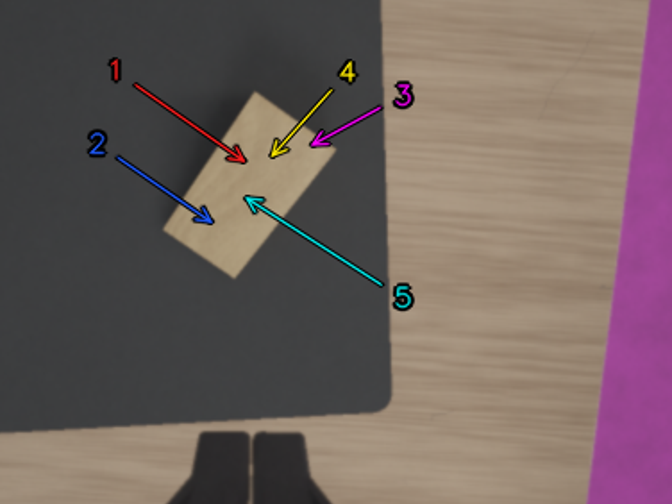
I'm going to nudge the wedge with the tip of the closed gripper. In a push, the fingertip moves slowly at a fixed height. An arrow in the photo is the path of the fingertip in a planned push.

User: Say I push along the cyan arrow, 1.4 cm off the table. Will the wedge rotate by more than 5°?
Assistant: Yes.
